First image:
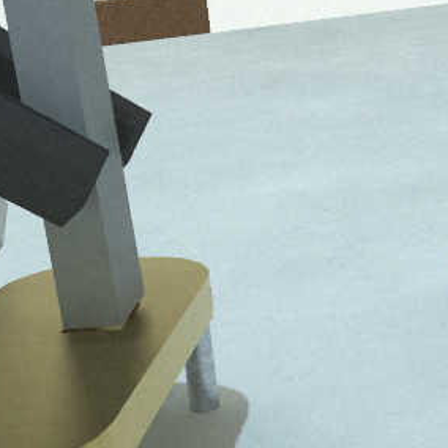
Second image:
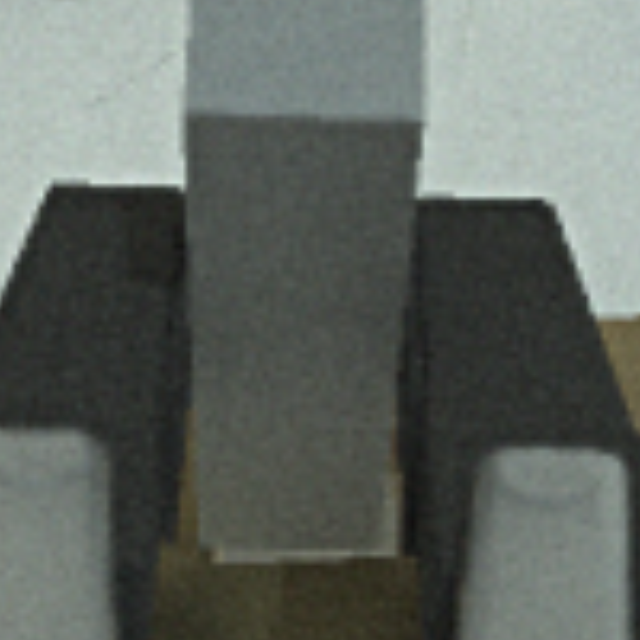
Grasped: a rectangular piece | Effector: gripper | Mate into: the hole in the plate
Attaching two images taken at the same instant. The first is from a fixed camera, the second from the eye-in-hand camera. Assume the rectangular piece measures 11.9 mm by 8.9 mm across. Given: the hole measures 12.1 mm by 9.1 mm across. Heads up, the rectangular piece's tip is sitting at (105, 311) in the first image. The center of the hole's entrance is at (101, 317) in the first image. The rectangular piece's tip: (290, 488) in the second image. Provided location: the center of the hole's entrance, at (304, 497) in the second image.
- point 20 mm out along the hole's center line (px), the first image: (84, 186)
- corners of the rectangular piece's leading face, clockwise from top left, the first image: (90, 297), (144, 293), (121, 325), (63, 329)
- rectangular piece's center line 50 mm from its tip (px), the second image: (305, 68)
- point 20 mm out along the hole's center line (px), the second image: (286, 352)
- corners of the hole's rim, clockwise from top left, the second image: (213, 441), (391, 432), (398, 555), (215, 564)
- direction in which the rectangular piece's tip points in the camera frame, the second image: [0.00, 0.54, 0.84]
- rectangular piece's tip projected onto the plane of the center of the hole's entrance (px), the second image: (291, 492)
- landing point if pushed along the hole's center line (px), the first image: (105, 315)
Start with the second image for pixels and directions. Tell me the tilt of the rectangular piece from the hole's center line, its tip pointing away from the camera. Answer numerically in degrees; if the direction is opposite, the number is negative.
2
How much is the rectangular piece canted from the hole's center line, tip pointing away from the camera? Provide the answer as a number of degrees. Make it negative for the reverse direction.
2
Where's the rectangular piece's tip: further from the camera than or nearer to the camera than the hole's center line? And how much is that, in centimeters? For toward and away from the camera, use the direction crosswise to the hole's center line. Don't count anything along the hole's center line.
further, 0.05 cm
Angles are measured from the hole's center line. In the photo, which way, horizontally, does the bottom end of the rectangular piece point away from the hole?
Left
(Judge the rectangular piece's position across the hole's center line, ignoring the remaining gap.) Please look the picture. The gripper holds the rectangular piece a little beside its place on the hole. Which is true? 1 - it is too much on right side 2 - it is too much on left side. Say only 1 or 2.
2
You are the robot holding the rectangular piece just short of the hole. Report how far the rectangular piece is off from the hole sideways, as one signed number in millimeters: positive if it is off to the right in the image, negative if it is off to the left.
-0.8 mm
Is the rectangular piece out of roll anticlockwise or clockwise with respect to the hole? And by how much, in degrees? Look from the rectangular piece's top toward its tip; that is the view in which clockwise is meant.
clockwise, 3°
